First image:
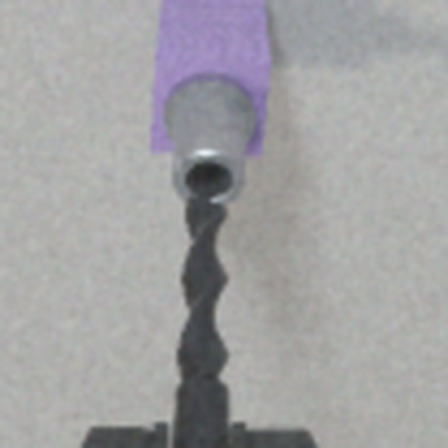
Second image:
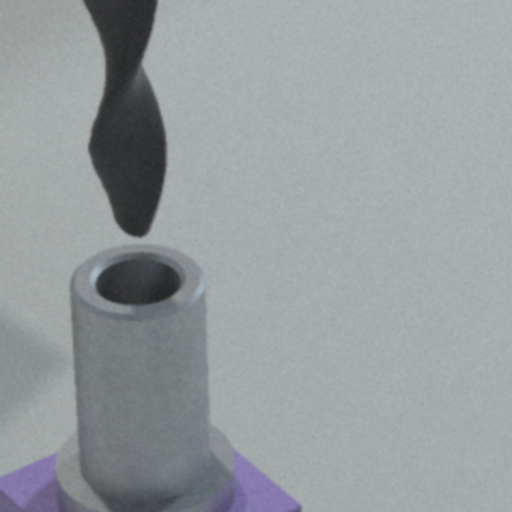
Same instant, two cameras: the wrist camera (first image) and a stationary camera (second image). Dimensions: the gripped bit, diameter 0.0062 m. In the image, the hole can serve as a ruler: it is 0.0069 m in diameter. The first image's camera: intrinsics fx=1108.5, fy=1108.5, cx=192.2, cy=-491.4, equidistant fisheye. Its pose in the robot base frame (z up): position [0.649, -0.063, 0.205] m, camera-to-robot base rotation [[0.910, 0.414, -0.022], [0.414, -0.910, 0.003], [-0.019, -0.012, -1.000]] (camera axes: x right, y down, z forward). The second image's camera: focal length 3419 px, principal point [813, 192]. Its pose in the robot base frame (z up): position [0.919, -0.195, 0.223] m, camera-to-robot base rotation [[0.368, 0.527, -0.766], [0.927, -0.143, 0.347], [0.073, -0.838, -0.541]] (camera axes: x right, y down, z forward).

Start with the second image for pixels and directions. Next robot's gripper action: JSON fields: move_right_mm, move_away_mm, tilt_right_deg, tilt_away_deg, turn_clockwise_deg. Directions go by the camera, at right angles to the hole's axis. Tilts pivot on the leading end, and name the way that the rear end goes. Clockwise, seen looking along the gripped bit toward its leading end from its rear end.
{"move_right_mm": 0.3, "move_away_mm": 0.0, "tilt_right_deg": 1, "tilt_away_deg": 0, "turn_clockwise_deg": 0}
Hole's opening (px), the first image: [208, 181]
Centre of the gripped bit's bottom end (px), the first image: [207, 205]
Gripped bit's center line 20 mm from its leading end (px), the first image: [205, 291]
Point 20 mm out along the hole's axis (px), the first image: [207, 261]
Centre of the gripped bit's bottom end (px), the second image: [131, 217]
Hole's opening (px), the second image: [137, 278]
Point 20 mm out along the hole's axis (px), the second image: [129, 67]
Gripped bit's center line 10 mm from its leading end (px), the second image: [125, 111]
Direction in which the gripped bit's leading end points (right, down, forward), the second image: [-0.06, 0.84, 0.54]
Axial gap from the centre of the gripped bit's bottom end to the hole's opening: 6 mm
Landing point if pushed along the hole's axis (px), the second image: [134, 278]
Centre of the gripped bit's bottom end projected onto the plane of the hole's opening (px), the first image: [207, 182]
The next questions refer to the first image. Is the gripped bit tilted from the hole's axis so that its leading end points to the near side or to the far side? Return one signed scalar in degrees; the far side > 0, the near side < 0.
-1
